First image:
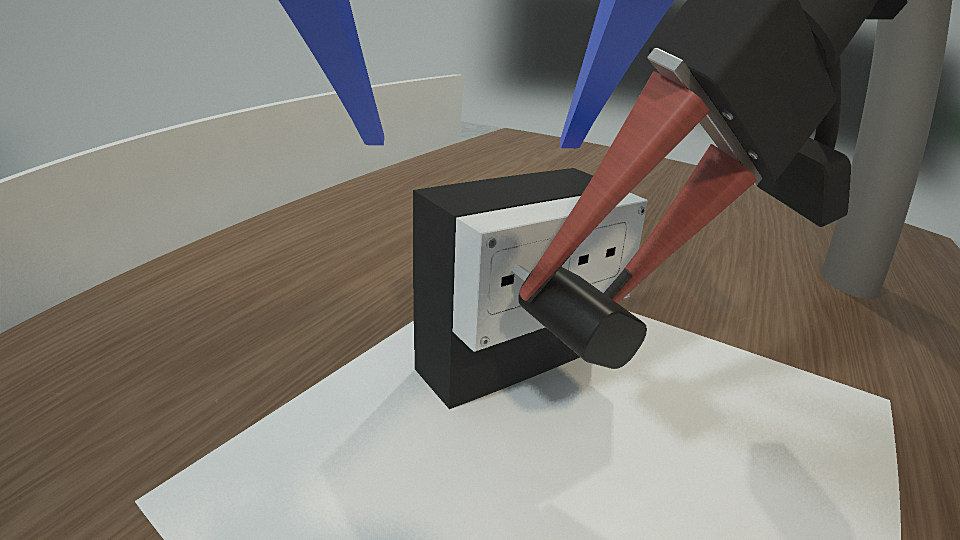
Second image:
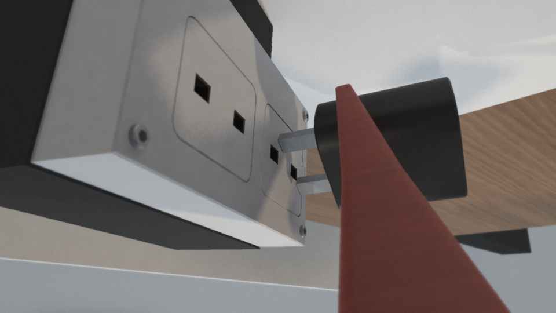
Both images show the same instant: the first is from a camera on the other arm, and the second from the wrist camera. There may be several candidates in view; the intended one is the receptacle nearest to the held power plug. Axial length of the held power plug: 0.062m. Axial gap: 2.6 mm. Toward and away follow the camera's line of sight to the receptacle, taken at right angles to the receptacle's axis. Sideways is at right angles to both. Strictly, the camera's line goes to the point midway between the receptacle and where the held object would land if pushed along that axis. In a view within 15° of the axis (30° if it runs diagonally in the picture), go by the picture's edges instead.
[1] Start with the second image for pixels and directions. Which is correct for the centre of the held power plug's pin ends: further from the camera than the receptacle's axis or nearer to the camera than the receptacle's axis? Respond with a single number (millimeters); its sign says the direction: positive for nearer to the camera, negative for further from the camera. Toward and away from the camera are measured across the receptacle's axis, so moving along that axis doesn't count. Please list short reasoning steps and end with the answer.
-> The second image: leading end at (289, 166), receptacle at (284, 163)
The first image: leading end at (530, 274), receptacle at (525, 275)
Let g be the gap along the axis, d the offset away from the second image's camera, and s the offset downward in the second image
s ≈ 1.0 mm
In the second image it looks 1.9 mm out along the axis: 0.94 g + 0.34 d = 1.9
In the first image it looks -1.9 mm across the axis (down is positive): 0.85 d - 0.52 s = -1.9
Solving: g = 2.6 mm, d = -1.6 mm
So: 1.6
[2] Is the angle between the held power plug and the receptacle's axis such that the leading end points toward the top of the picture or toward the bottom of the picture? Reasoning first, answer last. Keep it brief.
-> Leading end at (289, 166)
50 mm back along its center line: (422, 144)
If it were straight, that would be at (423, 154)
The difference has a component of 10.4 px toward the top of the picture
At about 2.84 px/mm, that's 10.4 / 2.84 = 3.7 mm
Its back end leans asin(3.7 / 50) = 4° that way, so its leading end points toward the bottom of the picture
So: Down
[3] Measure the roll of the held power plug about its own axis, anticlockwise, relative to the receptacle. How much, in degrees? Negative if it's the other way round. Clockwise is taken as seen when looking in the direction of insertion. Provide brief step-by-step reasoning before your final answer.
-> Across its leading end, its midline runs from (277, 137) to (300, 192)
Matched to the receptacle, that would run from (276, 153) to (301, 176)
So it's rolled about 32° clockwise
So: -32
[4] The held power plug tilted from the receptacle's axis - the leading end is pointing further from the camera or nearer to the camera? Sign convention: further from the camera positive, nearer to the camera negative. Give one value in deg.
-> -1
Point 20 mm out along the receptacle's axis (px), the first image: (550, 292)
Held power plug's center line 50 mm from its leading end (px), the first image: (599, 328)
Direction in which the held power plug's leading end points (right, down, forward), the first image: [-0.55, -0.47, 0.70]
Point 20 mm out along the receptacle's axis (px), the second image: (333, 159)
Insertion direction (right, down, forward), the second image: [-0.93, 0.09, 0.36]
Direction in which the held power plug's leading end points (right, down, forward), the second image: [-0.93, 0.16, 0.34]
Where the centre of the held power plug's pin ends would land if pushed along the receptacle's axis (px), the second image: (283, 166)
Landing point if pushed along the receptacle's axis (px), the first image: (527, 272)
